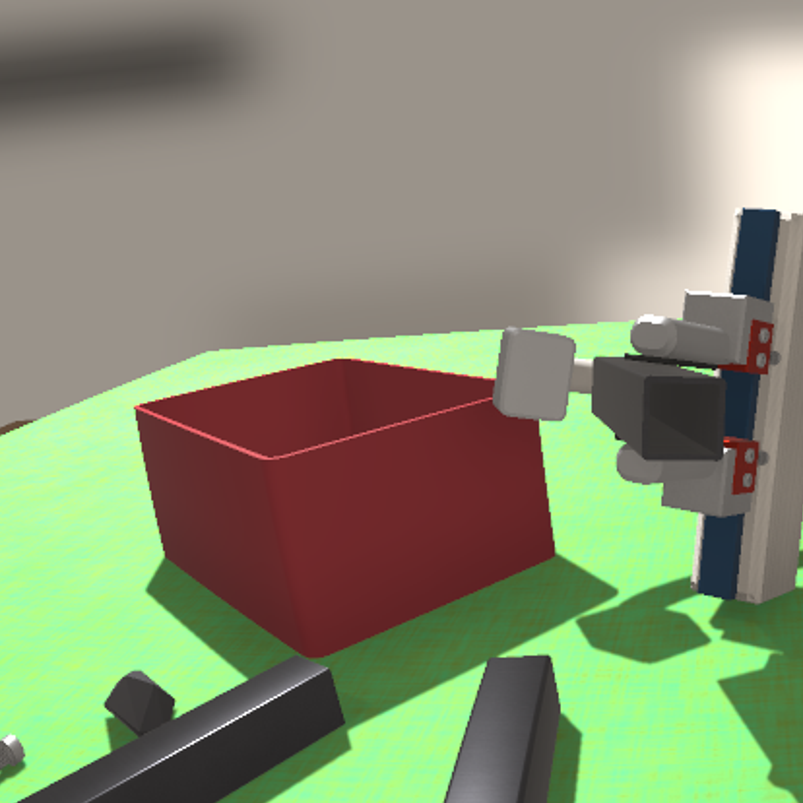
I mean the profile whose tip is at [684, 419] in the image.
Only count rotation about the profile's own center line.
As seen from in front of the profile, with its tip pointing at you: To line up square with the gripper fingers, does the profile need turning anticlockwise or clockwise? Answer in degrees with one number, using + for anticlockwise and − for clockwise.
-5
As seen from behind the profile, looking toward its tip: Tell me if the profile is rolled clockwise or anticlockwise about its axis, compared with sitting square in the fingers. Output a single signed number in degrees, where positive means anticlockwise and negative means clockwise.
-5
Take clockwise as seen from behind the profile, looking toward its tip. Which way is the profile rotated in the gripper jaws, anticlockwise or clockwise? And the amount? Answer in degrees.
clockwise, 5°
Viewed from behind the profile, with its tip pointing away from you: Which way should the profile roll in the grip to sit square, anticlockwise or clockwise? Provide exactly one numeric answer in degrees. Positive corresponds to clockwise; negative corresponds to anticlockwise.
-5
